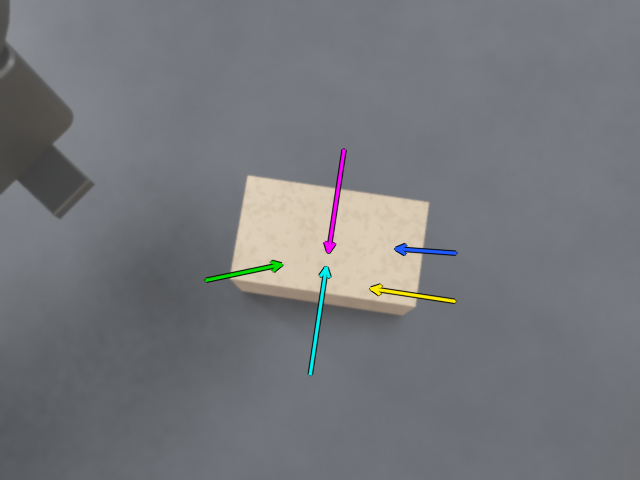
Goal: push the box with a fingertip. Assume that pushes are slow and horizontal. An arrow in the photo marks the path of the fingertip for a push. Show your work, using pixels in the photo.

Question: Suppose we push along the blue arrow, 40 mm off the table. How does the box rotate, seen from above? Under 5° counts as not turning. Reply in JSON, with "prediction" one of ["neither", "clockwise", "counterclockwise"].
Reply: Center of mass: (329, 249)
Path: (455, 253) to (396, 248)
The line of the push goes through the center of mass.
That leaves almost no lever to turn it.
Answer: {"prediction": "neither"}
